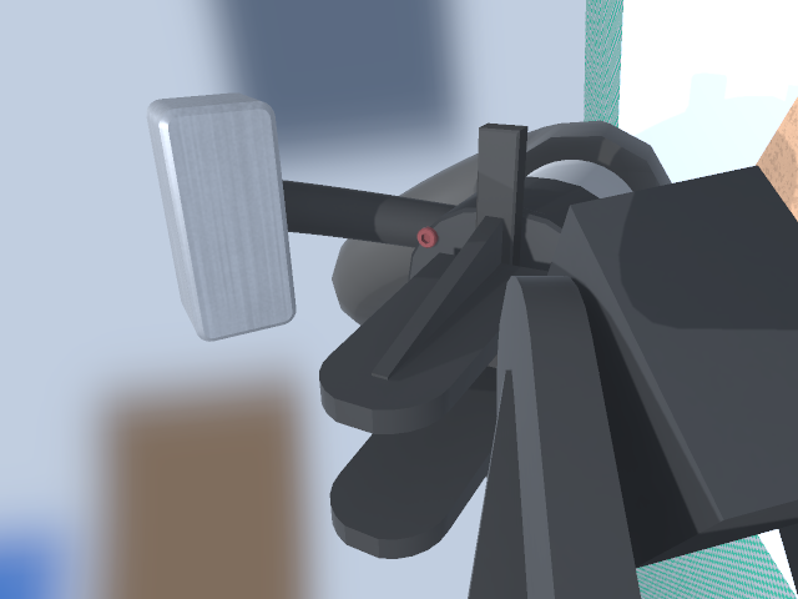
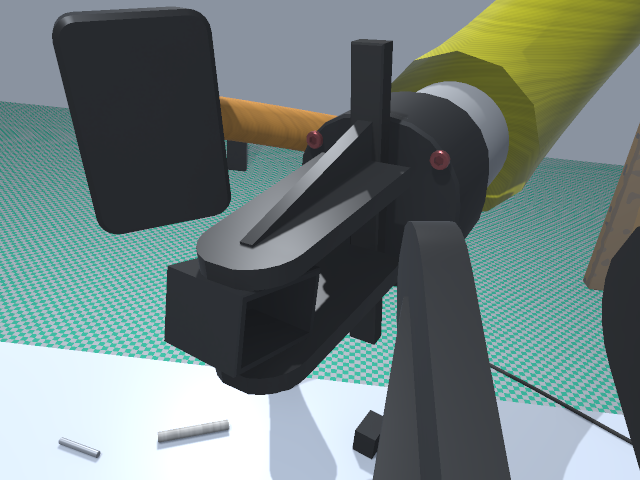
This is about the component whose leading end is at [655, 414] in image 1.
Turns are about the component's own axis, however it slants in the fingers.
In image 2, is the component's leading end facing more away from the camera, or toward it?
toward
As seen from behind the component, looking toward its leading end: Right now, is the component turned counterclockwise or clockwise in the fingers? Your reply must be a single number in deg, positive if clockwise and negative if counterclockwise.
-15.0
